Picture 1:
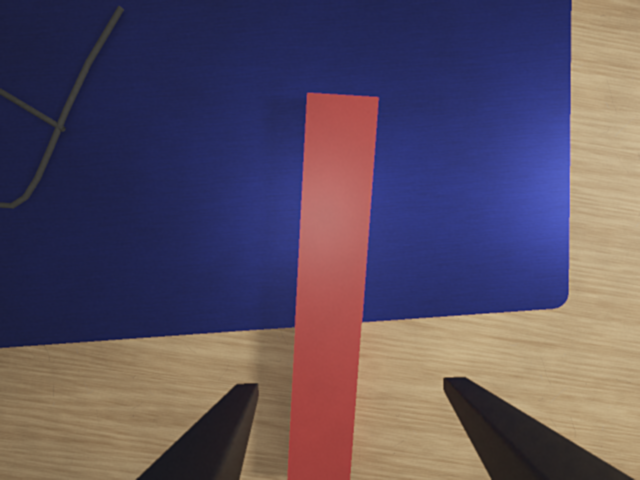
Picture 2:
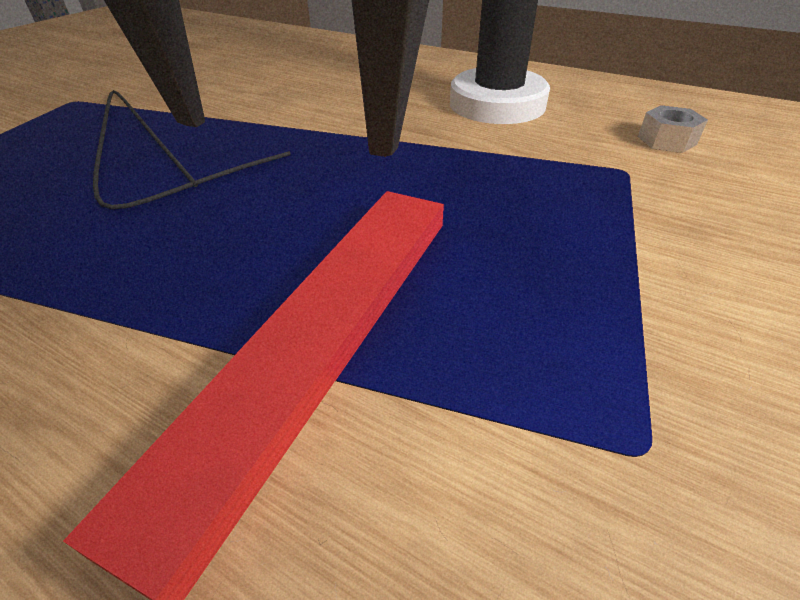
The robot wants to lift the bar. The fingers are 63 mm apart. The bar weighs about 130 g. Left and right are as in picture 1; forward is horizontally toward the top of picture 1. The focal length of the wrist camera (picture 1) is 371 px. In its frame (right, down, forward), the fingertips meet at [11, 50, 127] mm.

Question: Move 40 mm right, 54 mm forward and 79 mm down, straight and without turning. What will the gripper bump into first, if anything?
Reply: Nothing

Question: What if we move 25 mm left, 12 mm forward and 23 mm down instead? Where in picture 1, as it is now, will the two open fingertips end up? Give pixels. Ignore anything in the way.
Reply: [203, 331] and [361, 326]

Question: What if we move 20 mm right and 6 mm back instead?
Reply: [316, 404] and [499, 398]

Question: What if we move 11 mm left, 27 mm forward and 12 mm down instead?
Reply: [233, 301] and [406, 296]

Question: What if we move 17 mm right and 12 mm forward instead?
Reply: [307, 356] and [493, 350]

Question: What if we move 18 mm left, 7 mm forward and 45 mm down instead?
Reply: [233, 323] and [370, 319]

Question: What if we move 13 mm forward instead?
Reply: [257, 353] and [444, 348]

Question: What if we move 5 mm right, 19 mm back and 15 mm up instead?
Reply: [270, 474] and [475, 468]
